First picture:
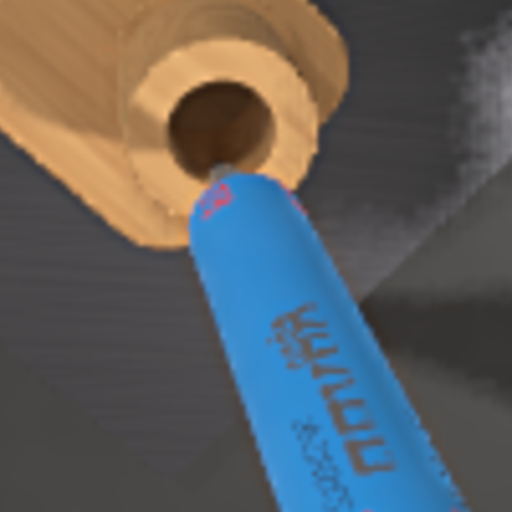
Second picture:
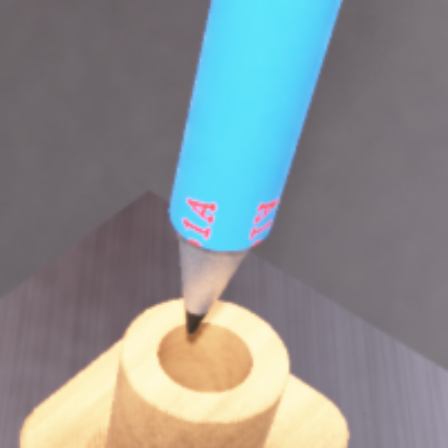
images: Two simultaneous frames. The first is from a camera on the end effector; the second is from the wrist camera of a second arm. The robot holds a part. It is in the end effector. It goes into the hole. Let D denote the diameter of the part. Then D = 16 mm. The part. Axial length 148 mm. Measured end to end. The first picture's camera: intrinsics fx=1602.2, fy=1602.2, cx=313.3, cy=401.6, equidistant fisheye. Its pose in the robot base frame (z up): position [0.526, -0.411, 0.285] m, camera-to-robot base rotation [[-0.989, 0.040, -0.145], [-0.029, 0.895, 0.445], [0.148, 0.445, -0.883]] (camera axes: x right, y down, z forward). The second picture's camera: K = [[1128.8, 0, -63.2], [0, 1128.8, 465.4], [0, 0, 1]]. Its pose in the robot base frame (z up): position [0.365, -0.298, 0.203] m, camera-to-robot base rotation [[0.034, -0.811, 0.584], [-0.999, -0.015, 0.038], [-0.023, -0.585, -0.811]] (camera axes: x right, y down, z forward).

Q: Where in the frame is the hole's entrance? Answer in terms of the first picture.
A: (221, 133)
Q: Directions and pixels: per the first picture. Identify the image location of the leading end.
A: (218, 165)
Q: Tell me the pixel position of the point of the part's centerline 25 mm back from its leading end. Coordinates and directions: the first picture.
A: (242, 220)
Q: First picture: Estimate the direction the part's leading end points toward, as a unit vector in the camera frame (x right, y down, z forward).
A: [-0.19, -0.44, 0.88]
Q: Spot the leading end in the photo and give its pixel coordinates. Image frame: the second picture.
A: (190, 330)
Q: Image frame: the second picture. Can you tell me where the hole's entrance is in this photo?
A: (204, 356)
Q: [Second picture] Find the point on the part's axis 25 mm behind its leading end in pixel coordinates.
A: (217, 228)
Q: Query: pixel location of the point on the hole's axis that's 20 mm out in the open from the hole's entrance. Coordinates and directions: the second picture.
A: (225, 277)
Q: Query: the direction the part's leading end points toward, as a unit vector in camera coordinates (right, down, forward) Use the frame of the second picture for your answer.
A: [0.02, 0.55, 0.83]
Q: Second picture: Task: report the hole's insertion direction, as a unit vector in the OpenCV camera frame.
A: [0.02, 0.58, 0.81]
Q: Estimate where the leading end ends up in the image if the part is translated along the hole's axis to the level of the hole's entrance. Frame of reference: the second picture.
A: (185, 352)
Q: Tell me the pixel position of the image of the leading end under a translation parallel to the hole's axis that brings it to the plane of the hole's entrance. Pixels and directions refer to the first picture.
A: (214, 153)
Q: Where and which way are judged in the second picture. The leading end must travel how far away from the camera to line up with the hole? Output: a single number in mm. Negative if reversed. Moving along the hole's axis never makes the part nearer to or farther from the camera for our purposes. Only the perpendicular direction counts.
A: 0.0
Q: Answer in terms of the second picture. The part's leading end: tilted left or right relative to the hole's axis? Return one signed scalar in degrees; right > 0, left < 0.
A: -1
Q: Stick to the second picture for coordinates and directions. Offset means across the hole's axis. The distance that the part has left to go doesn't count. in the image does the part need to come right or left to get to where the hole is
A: right
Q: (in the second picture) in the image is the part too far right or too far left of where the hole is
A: too far left
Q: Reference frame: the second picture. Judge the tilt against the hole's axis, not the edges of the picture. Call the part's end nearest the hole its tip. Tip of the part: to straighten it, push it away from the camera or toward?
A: Toward
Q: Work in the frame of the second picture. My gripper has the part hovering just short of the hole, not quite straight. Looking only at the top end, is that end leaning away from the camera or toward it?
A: Toward the camera.
